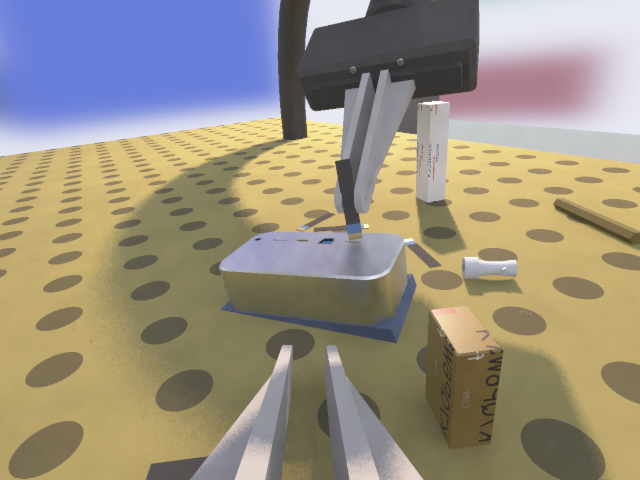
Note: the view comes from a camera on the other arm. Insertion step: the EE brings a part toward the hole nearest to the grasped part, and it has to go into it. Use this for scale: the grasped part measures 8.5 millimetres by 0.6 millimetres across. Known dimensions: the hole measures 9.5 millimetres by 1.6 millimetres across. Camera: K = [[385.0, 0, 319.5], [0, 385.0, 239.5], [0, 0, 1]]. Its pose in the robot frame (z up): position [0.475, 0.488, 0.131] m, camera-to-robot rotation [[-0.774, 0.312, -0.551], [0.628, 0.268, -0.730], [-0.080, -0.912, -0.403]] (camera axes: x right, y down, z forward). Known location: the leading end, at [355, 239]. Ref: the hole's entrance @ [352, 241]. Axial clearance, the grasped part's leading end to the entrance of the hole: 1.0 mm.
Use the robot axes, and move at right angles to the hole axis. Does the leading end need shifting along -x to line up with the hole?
no

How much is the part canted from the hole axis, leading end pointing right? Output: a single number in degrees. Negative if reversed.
+3

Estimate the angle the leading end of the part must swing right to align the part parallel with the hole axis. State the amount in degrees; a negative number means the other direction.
-3
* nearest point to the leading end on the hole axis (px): [352, 240]
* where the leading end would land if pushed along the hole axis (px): [356, 240]

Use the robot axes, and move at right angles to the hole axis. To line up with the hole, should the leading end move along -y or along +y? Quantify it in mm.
-y, 0.8 mm

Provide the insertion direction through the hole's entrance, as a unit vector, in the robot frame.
[-0.04, 0.07, -1.00]

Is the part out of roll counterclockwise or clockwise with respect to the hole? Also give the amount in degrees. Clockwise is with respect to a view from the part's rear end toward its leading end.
Hard to tell from this view: probably between 0° and 33° counterclockwise. I'd look again from closer, or from another side.

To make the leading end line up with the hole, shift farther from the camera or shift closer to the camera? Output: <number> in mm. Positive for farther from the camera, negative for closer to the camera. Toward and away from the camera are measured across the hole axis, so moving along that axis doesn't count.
-0.7
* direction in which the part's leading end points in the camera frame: [0.19, 0.92, 0.35]

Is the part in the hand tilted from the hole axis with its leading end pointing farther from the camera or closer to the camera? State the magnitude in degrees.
closer, 1°

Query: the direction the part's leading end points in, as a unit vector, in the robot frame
[-0.06, 0.11, -0.99]

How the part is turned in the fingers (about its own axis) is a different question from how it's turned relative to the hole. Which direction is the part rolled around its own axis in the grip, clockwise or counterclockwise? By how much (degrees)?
Can't tell exactly from this view: somewhere between 8° counterclockwise and 41° counterclockwise. I'd look again from closer, or from another side.
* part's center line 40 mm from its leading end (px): [344, 174]
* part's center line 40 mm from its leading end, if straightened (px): [347, 174]
